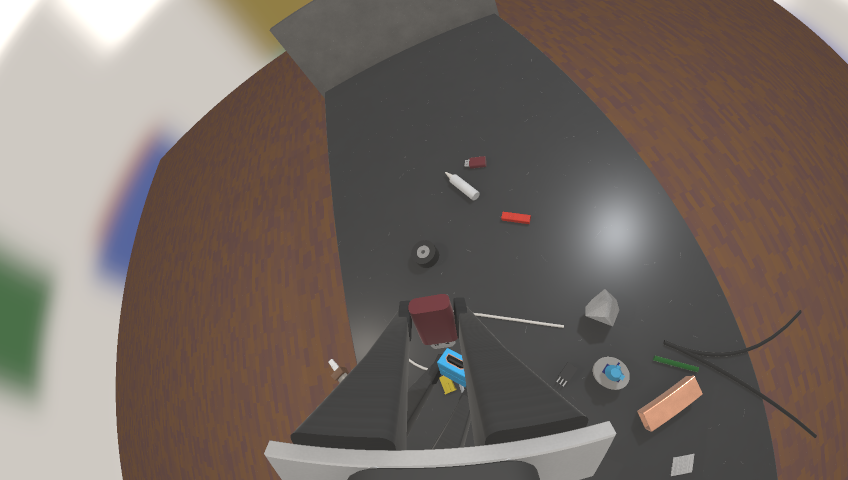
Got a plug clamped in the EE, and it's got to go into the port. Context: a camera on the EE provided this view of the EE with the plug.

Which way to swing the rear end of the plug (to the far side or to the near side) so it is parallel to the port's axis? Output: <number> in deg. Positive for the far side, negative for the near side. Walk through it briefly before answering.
If it were straight, the plug would be seen about 26° from end-on
It's seen about 34° from end-on
Its rear end leans 34 - 26 = 8° to the far side, so its tip points to the near side
Answer: -8
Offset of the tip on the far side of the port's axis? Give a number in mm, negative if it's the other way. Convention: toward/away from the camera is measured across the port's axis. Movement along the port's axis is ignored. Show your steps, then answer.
Tip at [443, 344], port at [456, 362]
Gap along the axis ≈ 23.3 mm
Pushed straight in, it lands at [446, 360]
Its miss has a component of 3.9 px to the far side
Scale that way ≈ 1.42 px/mm
Offset = 3.9 / 1.42 = 2.7 mm
Answer: 2.7
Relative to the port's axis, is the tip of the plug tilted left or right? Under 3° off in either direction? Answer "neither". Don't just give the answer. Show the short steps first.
Tip at [443, 344]
30 mm back along its center line: [432, 313]
If it were straight, that would be at [437, 318]
The difference has a component of 4.2 px left
At about 2.0 px/mm, that's 4.2 / 2.0 = 2.1 mm
Its rear end leans asin(2.1 / 30) = 4° that way, so its tip points right
Answer: Right
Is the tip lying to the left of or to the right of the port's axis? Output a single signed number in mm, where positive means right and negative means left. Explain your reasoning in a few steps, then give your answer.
Tip at [443, 344], port at [456, 362]
Gap along the axis ≈ 23.3 mm
Pushed straight in, it lands at [446, 360]
Its miss has a component of 8.8 px left
Scale that way ≈ 1.59 px/mm
Offset = 8.8 / 1.59 = 5.5 mm
Answer: -5.5
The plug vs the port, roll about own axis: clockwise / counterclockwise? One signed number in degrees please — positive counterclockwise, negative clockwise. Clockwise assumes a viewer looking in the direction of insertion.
37
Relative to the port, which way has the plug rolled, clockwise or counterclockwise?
Counterclockwise
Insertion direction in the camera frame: [0.15, 0.69, 0.70]
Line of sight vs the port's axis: 23°
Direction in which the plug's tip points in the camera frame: [0.23, 0.76, 0.60]
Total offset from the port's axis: 6.2 mm
